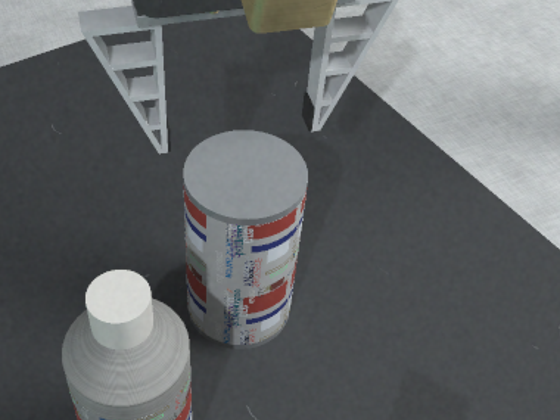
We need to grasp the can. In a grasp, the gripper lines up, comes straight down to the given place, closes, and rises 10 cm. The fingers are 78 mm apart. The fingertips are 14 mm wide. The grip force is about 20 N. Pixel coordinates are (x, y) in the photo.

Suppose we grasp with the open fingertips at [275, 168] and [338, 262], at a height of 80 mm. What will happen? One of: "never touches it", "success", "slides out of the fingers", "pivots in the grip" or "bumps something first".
slides out of the fingers
